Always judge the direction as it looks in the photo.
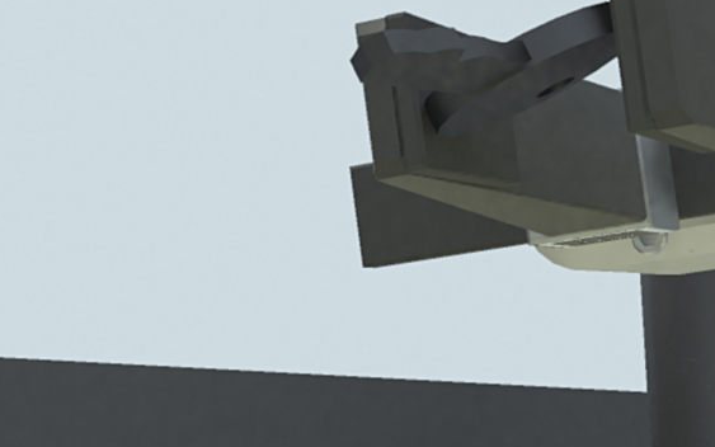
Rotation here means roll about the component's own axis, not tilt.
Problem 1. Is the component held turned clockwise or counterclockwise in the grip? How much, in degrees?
19° counterclockwise
